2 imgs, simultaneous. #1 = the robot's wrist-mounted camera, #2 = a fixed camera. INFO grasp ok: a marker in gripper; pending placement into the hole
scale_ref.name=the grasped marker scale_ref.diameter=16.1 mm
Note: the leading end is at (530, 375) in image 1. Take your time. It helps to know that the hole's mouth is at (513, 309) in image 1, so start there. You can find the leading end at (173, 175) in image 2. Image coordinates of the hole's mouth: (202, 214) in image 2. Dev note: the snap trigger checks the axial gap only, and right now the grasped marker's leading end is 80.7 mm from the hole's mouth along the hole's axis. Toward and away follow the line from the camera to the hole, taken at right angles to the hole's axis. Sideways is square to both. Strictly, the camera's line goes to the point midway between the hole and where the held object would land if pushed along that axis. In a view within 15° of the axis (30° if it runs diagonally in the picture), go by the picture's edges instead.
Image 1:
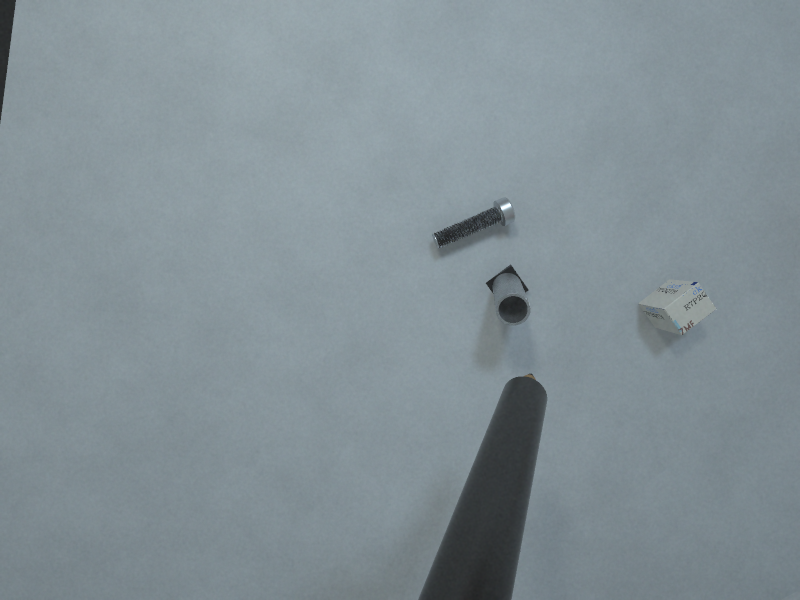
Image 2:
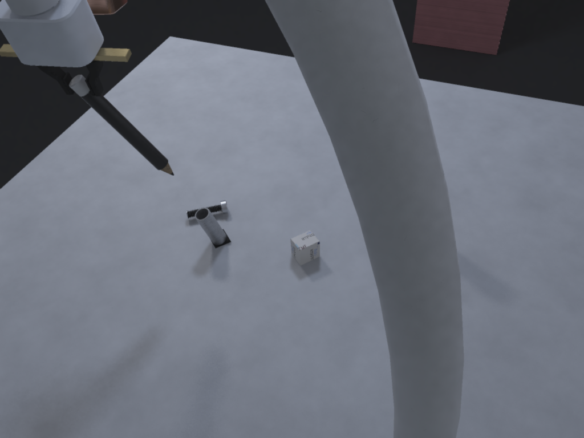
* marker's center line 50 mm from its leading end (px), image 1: (511, 440)
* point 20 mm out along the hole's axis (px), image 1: (515, 320)
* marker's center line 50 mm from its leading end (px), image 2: (144, 146)
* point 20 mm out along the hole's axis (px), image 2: (195, 204)
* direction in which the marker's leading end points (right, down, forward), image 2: [0.49, 0.56, 0.67]
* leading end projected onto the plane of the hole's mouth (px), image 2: (202, 216)
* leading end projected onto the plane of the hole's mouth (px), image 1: (514, 315)

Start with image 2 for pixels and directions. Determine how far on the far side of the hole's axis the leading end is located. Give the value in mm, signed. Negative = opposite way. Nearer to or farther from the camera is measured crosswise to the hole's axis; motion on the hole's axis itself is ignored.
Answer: -3.4

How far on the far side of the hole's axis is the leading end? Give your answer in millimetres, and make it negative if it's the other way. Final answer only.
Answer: -3.4

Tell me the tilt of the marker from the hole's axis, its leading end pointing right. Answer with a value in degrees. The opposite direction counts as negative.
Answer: +9.4

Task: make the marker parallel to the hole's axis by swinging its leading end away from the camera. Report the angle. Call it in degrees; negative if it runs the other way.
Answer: +9.1

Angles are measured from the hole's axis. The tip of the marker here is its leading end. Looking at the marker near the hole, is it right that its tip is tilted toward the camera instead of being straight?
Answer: Yes
